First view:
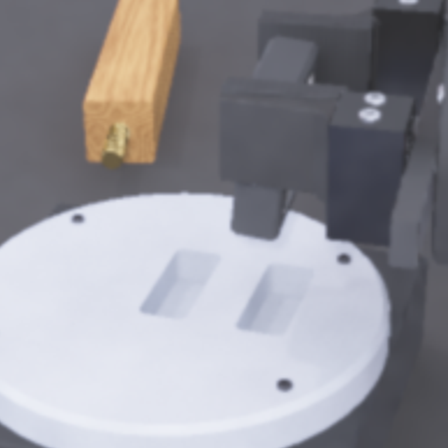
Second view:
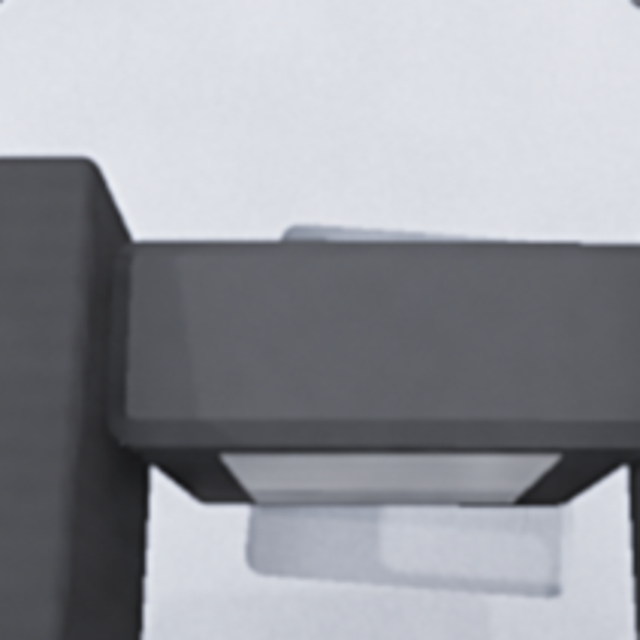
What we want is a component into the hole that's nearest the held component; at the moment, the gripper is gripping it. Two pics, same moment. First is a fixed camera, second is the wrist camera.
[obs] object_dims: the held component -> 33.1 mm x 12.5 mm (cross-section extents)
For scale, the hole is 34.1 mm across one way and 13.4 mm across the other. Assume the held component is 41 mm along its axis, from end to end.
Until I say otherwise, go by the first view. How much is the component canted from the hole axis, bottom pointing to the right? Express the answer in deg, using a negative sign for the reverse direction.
-6.0

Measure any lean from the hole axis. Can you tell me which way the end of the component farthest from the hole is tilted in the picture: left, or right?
Right

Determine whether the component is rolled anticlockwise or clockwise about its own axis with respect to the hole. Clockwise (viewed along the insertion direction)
anticlockwise

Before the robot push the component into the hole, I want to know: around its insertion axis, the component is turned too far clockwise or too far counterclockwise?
Too far counterclockwise

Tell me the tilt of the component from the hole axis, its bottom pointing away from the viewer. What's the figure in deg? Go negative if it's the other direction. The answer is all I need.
0.1

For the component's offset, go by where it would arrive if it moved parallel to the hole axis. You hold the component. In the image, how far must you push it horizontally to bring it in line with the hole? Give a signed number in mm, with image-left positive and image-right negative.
-3 mm

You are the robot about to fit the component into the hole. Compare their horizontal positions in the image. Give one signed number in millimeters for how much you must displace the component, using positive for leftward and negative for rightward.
-3 mm

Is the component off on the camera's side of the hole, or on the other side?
the camera's side

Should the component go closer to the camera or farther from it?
Farther

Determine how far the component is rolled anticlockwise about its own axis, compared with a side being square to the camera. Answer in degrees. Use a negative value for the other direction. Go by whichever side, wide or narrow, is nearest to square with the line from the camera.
-8.1
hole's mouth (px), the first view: [276, 298]
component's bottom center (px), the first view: [265, 209]
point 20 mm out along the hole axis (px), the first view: [276, 233]
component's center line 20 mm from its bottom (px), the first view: [274, 139]
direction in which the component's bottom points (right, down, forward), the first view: [-0.08, 0.84, 0.54]
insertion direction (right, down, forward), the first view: [0.02, 0.85, 0.53]
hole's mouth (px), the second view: [410, 523]
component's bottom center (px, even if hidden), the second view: [383, 436]
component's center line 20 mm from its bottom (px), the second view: [387, 397]
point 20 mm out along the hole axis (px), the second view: [413, 483]
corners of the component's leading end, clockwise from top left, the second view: [208, 380], [557, 381], [560, 492], [205, 491]
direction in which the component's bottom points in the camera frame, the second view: [-0.02, 0.21, 0.98]
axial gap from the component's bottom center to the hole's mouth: 28 mm
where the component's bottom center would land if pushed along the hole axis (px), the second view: [384, 501]
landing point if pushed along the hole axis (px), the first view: [265, 302]

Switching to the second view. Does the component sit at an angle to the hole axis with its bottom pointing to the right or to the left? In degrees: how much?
1.0 deg left
